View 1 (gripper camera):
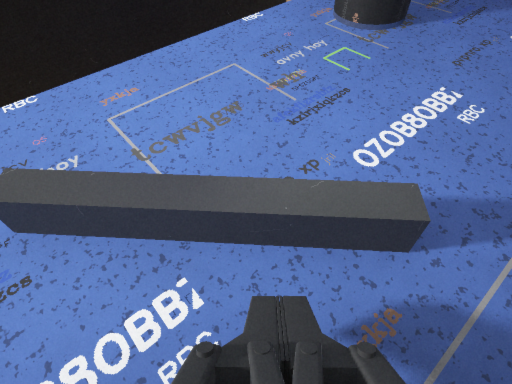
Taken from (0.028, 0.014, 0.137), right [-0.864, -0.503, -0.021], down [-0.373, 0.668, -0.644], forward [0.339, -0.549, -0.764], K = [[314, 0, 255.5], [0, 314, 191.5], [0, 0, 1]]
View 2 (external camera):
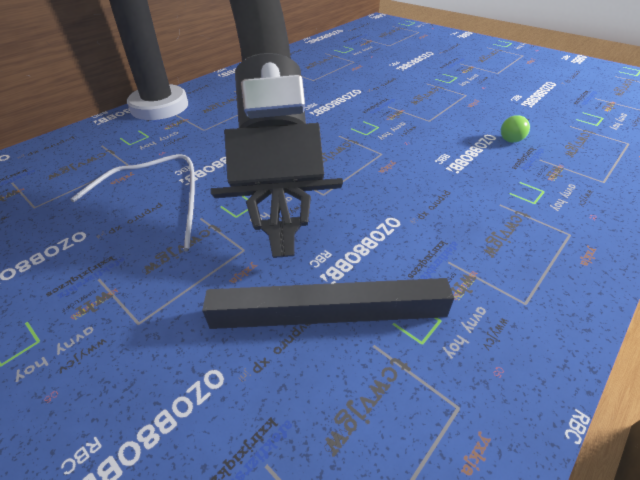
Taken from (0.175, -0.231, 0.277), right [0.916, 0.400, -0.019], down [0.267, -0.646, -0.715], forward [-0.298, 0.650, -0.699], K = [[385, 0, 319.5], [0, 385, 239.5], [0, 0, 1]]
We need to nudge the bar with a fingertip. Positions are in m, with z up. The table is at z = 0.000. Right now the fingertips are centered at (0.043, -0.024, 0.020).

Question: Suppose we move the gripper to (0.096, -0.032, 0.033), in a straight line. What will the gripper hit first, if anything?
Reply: Nothing

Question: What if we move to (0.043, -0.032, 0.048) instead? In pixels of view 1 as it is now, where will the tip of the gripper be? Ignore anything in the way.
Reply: (294, 260)

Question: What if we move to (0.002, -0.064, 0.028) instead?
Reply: (427, 266)

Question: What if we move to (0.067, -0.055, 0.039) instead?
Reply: (262, 198)

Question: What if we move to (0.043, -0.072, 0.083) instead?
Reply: (361, 96)

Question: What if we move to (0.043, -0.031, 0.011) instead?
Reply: (286, 307)
